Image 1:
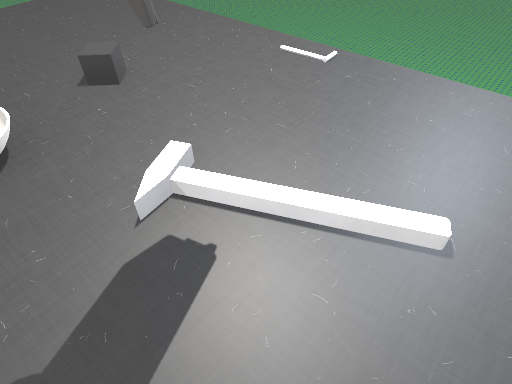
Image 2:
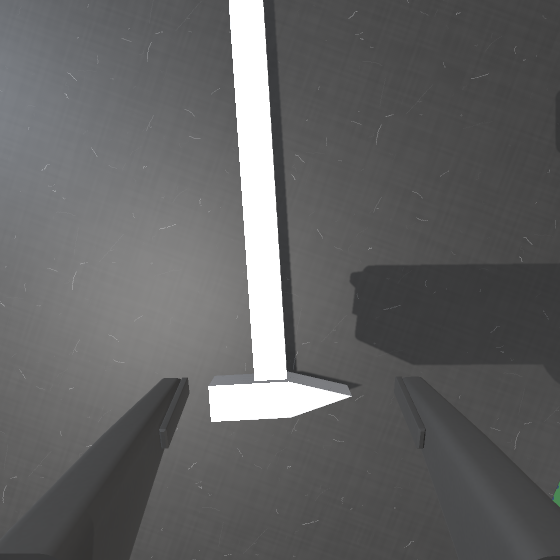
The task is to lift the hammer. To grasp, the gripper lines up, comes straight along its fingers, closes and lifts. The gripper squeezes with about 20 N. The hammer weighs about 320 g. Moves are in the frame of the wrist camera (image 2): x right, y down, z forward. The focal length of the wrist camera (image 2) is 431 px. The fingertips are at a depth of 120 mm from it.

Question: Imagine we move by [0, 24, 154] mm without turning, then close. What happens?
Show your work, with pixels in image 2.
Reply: Open fingertips: [239, 364] and [329, 363]
Their height above the table: 13 mm
Way in: clear.
The fingers overlap it by 5 mm from their tips.
Width at the pads: 19 mm
Once gripped, the pads press on it head-on.
Weight: about 320 g
Center of mass: [266, 364]
The pads can hold that.
Answer: It's held firmly, and lifts cleanly.

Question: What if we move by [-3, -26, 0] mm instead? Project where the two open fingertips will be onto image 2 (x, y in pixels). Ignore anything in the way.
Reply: [180, 290] and [385, 288]

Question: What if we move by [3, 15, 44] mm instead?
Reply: [221, 395] and [372, 395]
